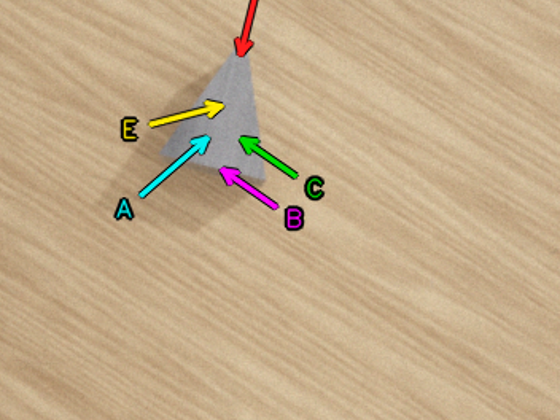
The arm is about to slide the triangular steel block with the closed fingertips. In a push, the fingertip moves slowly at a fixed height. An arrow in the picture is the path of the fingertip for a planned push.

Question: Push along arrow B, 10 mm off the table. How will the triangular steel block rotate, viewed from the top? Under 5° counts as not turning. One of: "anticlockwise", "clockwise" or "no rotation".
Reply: no rotation
